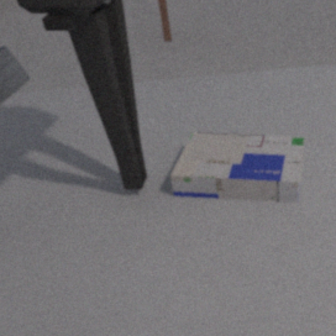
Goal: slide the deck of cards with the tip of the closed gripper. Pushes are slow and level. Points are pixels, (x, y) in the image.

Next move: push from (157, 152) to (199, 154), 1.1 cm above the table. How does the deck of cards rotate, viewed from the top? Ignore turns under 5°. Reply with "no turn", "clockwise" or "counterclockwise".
no turn
